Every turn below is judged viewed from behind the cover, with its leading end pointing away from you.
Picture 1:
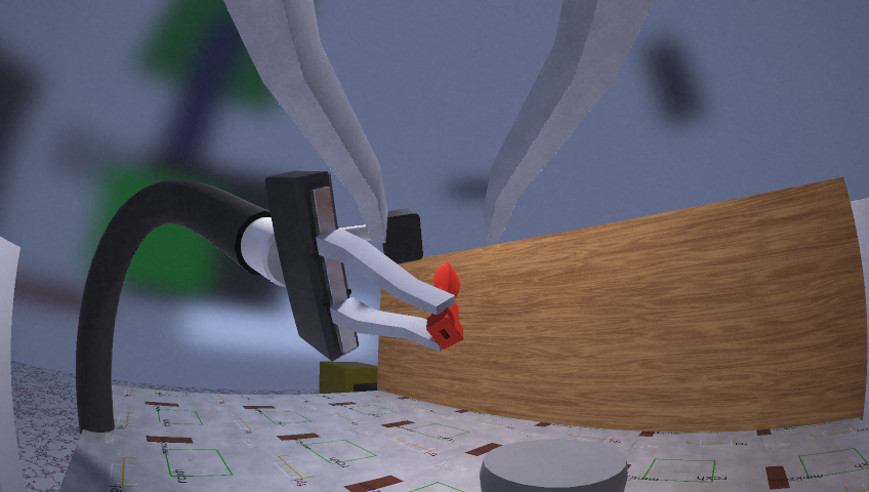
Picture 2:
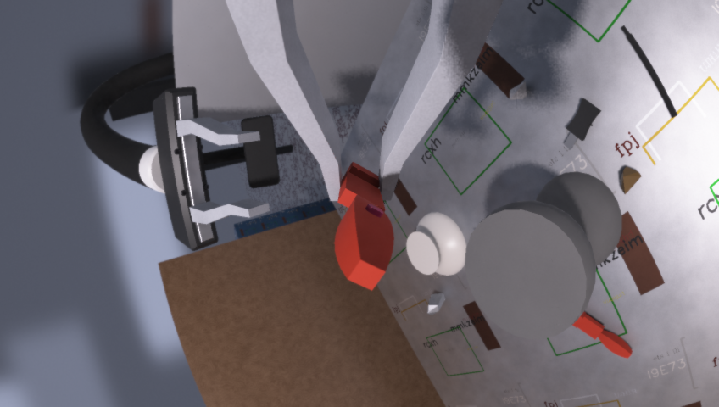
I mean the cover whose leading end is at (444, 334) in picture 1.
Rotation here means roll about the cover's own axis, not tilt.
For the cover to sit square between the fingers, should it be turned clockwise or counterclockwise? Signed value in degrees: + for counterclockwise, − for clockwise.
30
